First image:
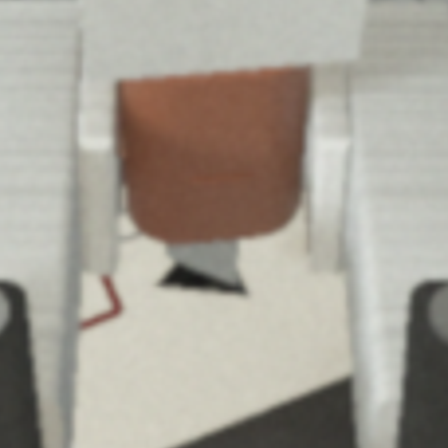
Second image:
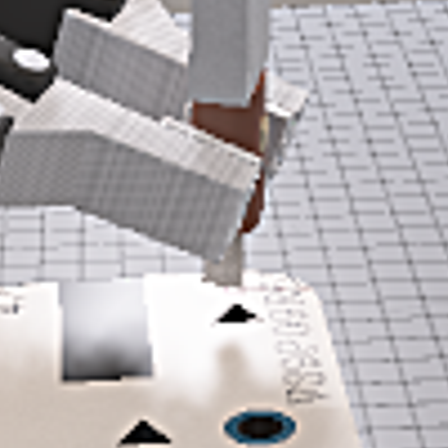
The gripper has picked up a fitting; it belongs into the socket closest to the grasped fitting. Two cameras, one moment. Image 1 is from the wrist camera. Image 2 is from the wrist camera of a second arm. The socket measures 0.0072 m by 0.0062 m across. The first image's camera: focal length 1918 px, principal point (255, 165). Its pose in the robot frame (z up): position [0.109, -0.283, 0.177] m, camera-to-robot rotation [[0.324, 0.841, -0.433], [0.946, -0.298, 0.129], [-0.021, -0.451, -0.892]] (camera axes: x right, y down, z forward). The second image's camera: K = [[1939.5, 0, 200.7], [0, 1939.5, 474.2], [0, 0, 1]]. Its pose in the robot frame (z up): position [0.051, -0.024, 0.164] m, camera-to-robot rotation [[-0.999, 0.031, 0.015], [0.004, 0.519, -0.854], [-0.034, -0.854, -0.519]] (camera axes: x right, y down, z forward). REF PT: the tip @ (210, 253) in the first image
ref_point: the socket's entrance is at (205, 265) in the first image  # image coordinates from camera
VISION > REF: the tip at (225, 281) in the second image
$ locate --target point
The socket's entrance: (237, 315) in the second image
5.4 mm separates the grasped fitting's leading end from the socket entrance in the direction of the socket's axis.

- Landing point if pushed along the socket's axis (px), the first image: (213, 282)
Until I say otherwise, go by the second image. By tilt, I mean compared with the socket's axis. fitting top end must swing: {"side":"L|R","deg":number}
{"side":"L","deg":3}
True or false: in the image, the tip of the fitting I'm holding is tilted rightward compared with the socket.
False
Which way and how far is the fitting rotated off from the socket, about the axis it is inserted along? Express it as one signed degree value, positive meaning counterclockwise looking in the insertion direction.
-16°
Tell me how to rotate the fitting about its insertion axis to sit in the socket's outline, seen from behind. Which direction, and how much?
Counterclockwise, 16 degrees
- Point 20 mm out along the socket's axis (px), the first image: (193, 147)
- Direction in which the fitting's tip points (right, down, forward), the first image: [-0.03, 0.51, 0.86]
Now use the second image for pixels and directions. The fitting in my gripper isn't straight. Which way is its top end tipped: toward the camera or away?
Toward the camera.
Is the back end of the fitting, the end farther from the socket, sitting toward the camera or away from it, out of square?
Toward the camera
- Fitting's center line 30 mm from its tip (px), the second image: (229, 80)
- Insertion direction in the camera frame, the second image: [0.03, 0.85, 0.52]
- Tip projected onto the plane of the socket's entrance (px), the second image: (226, 315)
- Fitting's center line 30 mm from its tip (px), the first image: (216, 23)
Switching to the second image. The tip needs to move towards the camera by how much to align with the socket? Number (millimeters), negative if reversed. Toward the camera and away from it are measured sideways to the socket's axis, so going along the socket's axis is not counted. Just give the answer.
-0.1
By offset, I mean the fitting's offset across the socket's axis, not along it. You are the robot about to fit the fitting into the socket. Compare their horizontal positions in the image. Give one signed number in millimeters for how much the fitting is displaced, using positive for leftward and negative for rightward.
+1.5 mm
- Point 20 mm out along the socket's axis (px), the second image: (233, 183)
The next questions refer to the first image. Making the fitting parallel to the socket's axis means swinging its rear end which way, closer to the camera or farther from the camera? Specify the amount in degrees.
Closer, 4°
